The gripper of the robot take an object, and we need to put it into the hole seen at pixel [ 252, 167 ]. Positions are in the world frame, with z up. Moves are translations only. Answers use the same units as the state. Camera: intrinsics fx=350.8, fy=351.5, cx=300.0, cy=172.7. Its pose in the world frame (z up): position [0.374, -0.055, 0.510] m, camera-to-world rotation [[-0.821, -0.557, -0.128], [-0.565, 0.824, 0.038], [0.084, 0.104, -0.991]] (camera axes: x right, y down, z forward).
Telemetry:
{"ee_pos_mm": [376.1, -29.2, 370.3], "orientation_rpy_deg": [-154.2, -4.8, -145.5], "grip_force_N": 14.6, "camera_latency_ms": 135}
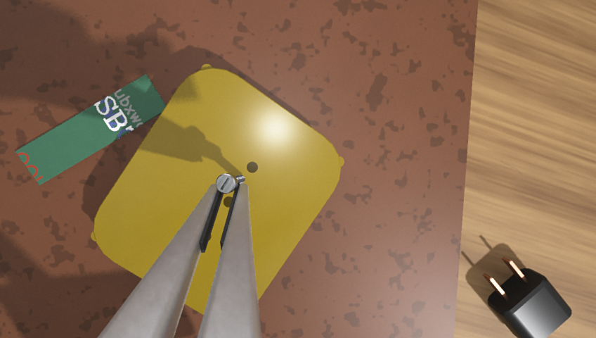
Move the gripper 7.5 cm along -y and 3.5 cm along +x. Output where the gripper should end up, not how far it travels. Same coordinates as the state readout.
[411.1, -104.2, 370.3]

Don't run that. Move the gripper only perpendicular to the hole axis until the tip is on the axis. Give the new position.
[374.9, -36.1, 370.3]
